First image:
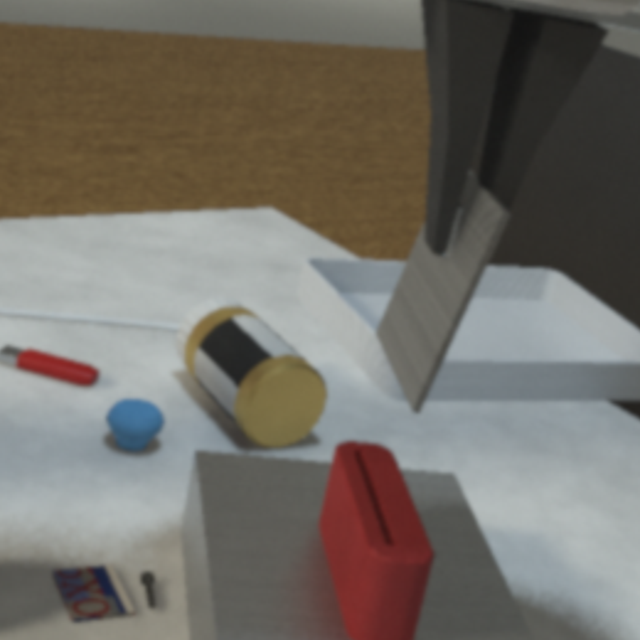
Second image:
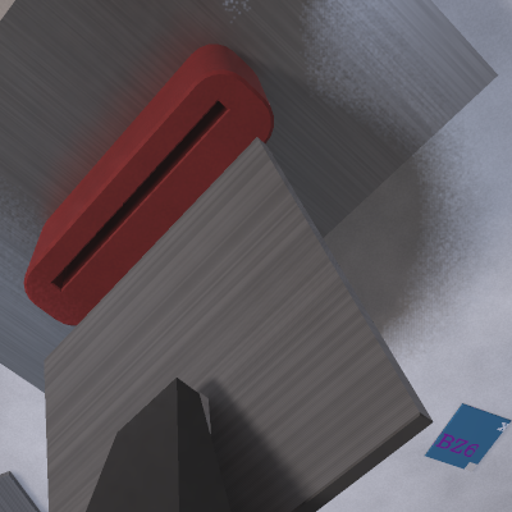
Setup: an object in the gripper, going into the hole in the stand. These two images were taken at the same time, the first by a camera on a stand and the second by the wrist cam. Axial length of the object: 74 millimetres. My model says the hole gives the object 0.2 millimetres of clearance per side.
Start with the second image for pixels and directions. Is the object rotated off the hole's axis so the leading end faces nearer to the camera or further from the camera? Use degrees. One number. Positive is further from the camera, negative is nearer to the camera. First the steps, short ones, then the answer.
Leading end at (147, 259)
30 mm back along its center line: (169, 354)
If it were straight, that would be at (142, 336)
The difference has a component of 16.7 px further from the camera
At about 4.96 px/mm, that's 16.7 / 4.96 = 3.4 mm
Its rear end leans asin(3.4 / 30) = 7° that way, so its leading end points nearer to the camera
=> -7
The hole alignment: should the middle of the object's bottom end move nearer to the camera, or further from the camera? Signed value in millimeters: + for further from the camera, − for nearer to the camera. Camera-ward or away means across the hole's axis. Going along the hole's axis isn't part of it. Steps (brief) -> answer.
The second image: leading end at (147, 259), hole at (134, 201)
The first image: leading end at (395, 371), hole at (373, 494)
Let g be the gap along the axis, d the offset away from the second image's camera, and s the offset to the right in the second image
s ≈ 4.0 mm
In the second image it looks 11.4 mm out along the axis: 0.37 g + 0.93 d - 0.03 s = 11.4
In the first image it looks 43.2 mm out along the axis: 0.88 g - 0.29 d + 0.37 s = 43.2
Solving: g = 45.5 mm, d = -5.7 mm
=> 5.7
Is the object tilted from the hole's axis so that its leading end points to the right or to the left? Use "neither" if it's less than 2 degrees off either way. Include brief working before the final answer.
Leading end at (147, 259)
30 mm back along its center line: (169, 354)
If it were straight, that would be at (142, 336)
The difference has a component of 29.2 px to the right
At about 5.84 px/mm, that's 29.2 / 5.84 = 5.0 mm
Its rear end leans asin(5.0 / 30) = 10° that way, so its leading end points to the left
=> left
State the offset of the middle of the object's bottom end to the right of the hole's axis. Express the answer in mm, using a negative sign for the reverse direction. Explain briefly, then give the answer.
Leading end at (147, 259), hole at (134, 201)
Gap along the axis ≈ 45.5 mm
Pushed straight in, it lands at (152, 182)
Its miss has a component of 15.5 px to the right
Scale that way ≈ 3.88 px/mm
Offset = 15.5 / 3.88 = 4.0 mm
=> 4.0
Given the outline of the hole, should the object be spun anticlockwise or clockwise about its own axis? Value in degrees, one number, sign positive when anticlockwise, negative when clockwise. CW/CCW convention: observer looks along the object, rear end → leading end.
0
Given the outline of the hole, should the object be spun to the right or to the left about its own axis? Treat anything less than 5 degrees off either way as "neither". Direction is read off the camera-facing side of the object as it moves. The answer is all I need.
neither
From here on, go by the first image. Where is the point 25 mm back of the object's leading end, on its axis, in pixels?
(423, 308)
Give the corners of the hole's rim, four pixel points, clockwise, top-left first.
(354, 449), (361, 450), (396, 545), (387, 544)
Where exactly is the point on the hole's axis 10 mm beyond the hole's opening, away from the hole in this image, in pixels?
(379, 469)
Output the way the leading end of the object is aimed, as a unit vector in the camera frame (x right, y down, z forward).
[-0.39, 0.89, 0.22]
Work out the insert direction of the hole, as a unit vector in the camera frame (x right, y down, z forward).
[-0.20, 0.94, 0.28]
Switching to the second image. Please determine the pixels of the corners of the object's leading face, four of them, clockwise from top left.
(256, 137), (265, 145), (54, 364), (44, 358)
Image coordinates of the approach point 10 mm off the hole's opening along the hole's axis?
(133, 216)
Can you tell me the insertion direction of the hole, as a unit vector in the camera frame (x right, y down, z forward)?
[0.00, -0.49, 0.87]
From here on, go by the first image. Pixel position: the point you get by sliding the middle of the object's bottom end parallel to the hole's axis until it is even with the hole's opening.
(370, 484)
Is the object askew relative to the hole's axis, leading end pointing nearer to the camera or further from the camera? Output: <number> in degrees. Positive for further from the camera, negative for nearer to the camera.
-4
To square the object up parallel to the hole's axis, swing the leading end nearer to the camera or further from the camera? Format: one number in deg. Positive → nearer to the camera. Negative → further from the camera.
-4
